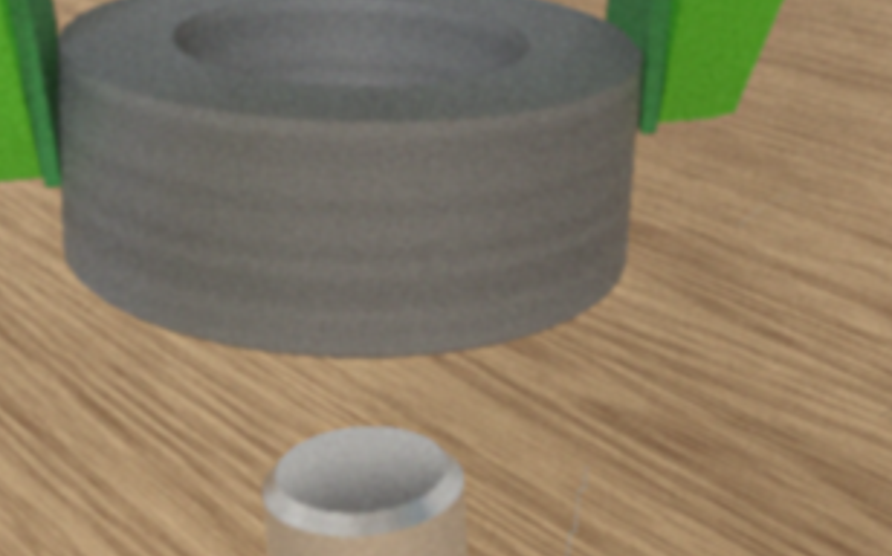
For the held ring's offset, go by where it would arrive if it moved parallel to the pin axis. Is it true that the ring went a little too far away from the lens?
Yes

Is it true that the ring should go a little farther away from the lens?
No

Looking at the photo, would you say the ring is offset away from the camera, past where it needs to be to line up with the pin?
Yes

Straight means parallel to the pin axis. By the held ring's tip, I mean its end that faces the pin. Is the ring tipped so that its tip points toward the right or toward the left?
Its tip points toward the left.
